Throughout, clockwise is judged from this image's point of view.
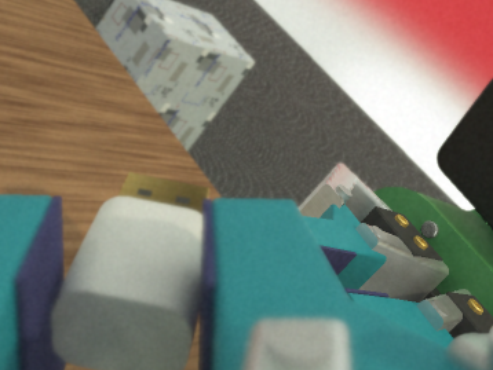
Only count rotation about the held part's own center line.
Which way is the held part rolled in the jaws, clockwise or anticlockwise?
Clockwise
